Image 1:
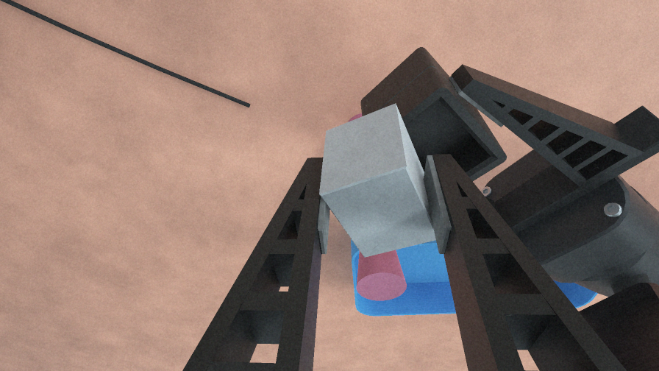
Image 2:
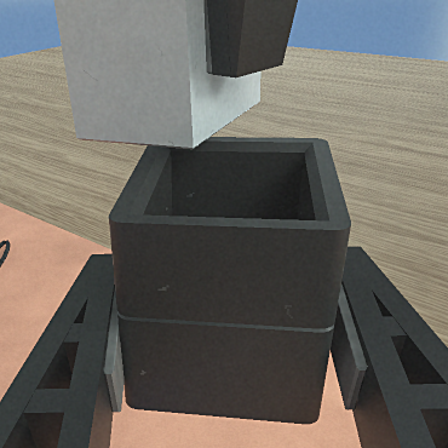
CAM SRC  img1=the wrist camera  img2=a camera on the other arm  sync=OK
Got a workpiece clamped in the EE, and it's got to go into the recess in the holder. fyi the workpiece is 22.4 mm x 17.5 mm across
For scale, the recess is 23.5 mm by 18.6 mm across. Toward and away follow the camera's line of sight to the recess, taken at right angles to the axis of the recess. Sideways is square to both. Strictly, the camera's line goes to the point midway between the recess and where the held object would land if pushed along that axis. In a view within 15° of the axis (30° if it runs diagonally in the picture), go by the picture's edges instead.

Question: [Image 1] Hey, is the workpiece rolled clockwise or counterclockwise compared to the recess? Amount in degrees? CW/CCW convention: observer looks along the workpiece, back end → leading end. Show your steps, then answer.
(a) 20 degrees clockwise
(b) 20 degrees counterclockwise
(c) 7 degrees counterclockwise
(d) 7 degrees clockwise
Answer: Across its leading end, its midline runs from x=345, y=163 to x=411, y=140
Matched to the recess, that would run from x=352, y=170 to x=405, y=131
So it's rolled about 20° clockwise
Final answer: a
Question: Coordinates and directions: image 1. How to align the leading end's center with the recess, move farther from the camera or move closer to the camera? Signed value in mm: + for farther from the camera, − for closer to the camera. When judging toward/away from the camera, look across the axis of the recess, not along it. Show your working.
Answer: Image 1: leading end at x=377, y=151, recess at x=436, y=154
Image 2: leading end at x=173, y=120, recess at x=232, y=173
Let g be the gap along the axis, d the offset away from image 1's camera, and s the offset to the right in image 1
s ≈ -14.1 mm
In image 1 it looks -5.7 mm out along the axis: 0.62 g + 0.78 d + 0.09 s = -5.7
In image 2 it looks 7.2 mm out along the axis: 0.94 g - 0.3 d - 0.17 s = 7.2
Solving: g = 2.6 mm, d = -7.8 mm
Final answer: +7.8
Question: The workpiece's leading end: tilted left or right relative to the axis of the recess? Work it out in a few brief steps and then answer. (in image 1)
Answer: Leading end at x=377, y=151
20 mm back along its center line: x=381, y=210
If it were straight, that would be at x=385, y=207
The difference has a component of 4.4 px left
At about 4.82 px/mm, that's 4.4 / 4.82 = 0.9 mm
Its back end leans asin(0.9 / 20) = 3° that way, so its leading end points right
Final answer: Right
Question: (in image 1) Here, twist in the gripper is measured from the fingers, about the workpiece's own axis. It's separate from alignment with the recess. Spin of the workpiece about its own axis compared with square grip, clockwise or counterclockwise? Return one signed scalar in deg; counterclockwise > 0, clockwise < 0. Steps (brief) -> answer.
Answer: Across its leading end, its midline runs from x=345, y=163 to x=411, y=140
Square in the fingers, that would run from x=342, y=152 to x=412, y=150
So it's rolled about 22° counterclockwise
Final answer: +22
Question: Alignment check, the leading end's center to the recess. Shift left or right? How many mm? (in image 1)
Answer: Right, 14.1 mm
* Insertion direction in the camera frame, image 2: [0.04, 0.84, 0.55]
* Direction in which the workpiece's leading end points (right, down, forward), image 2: [0.09, 0.84, 0.54]
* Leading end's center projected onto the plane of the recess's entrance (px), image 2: x=173, y=139
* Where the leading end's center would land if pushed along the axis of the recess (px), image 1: x=376, y=145
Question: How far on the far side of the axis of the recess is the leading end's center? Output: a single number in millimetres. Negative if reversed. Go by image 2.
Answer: +14.1
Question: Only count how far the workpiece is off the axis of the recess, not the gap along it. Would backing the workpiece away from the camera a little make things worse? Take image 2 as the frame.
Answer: Yes
